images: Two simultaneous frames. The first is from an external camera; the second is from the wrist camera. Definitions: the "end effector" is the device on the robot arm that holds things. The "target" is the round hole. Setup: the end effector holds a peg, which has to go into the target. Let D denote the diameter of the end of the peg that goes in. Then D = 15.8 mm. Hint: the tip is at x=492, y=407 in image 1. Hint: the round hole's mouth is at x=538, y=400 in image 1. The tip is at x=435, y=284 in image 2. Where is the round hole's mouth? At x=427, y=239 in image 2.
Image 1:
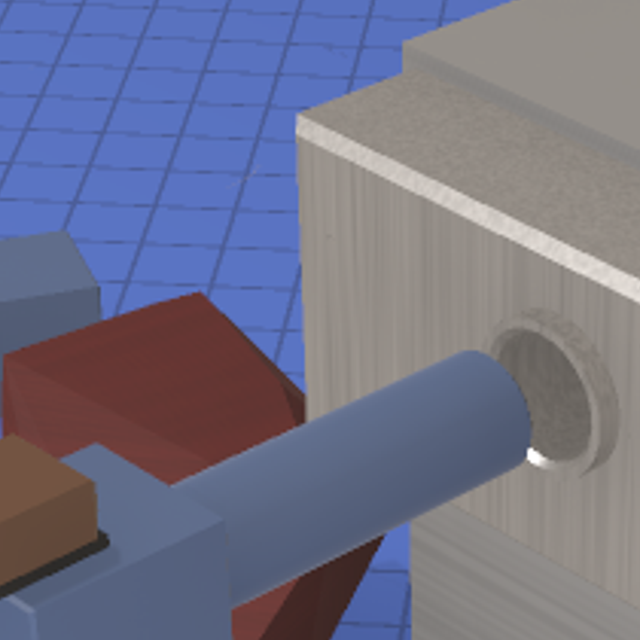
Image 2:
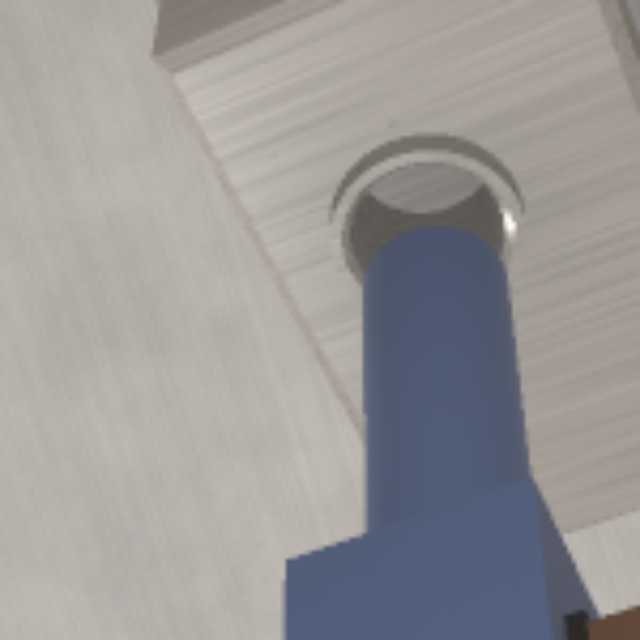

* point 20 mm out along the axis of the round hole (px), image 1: x=419, y=456
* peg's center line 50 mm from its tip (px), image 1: x=177, y=559
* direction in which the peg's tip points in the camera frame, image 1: [0.70, -0.42, 0.58]
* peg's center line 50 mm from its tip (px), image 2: x=455, y=595
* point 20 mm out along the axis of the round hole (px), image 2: x=434, y=344
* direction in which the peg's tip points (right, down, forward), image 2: [-0.01, -0.69, 0.72]
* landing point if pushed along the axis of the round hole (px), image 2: x=433, y=256
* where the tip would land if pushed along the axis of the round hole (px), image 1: x=526, y=391

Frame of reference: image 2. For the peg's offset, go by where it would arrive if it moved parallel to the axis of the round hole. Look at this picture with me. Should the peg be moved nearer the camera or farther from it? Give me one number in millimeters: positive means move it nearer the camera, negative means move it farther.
+2 mm
